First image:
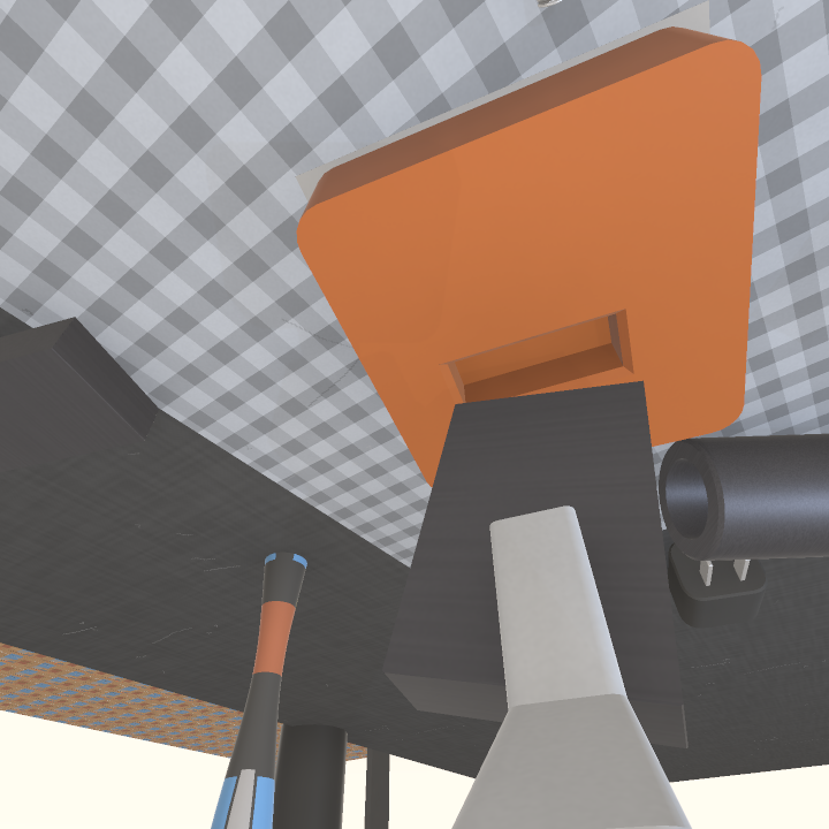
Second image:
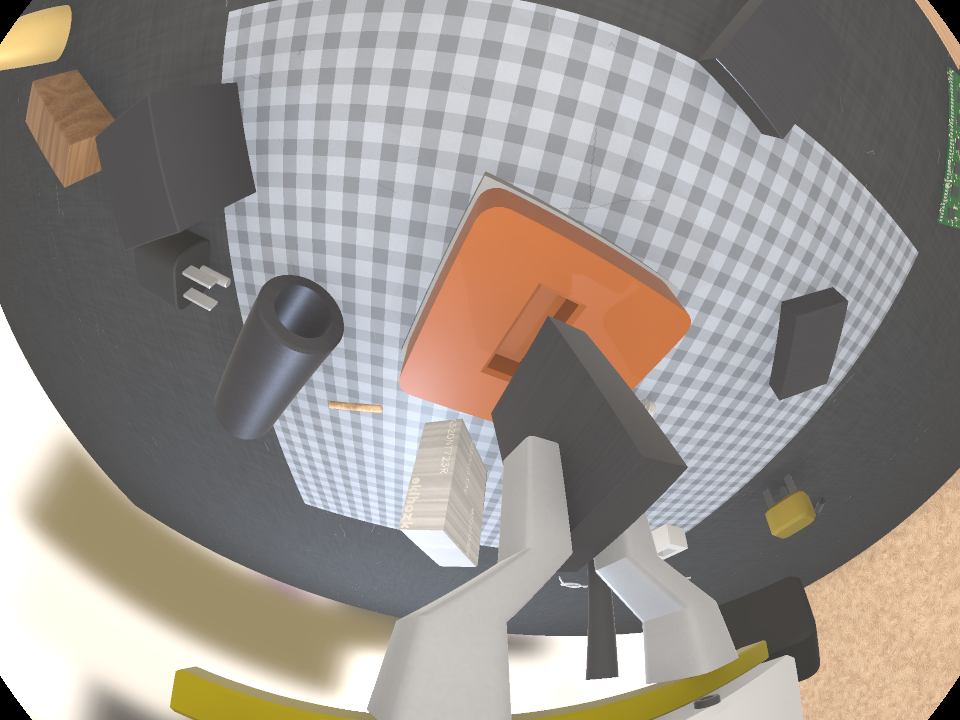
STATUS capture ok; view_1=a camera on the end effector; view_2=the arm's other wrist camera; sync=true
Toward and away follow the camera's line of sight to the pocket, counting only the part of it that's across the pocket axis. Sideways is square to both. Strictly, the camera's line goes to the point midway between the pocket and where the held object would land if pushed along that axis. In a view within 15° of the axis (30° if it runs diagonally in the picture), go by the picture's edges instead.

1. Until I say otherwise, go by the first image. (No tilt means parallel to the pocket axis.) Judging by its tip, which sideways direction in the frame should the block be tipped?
Left
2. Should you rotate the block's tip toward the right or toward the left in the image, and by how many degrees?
Toward the left, 13°
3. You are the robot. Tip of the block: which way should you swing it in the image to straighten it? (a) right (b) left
b
